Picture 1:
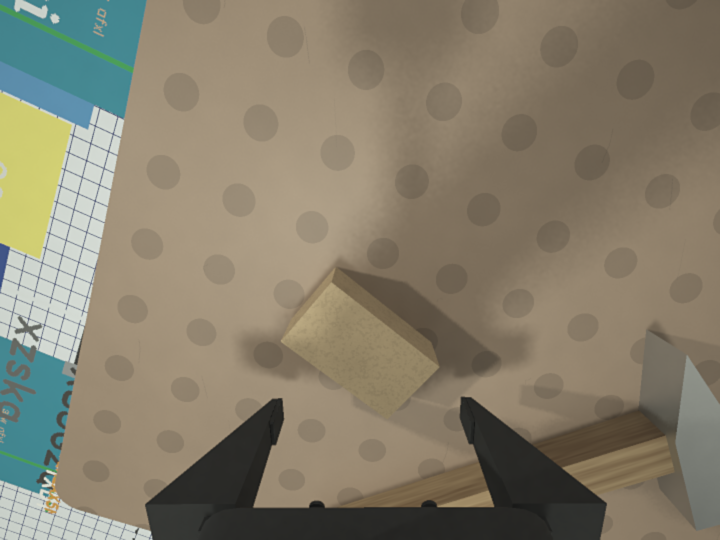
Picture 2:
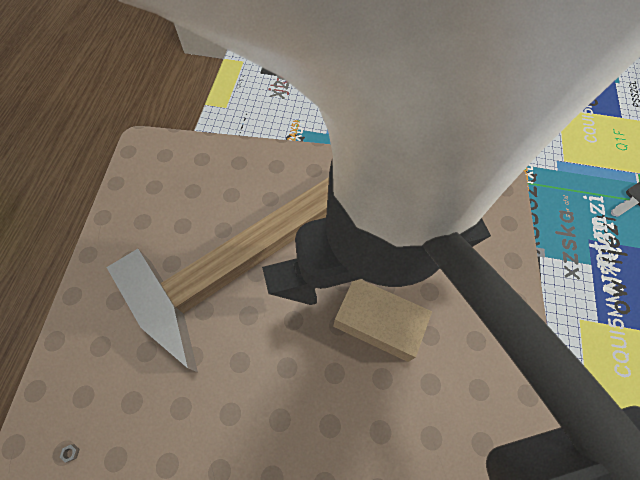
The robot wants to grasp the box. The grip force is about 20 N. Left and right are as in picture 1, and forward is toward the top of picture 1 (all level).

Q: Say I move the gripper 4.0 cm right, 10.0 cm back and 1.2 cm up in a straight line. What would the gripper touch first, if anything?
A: Nothing
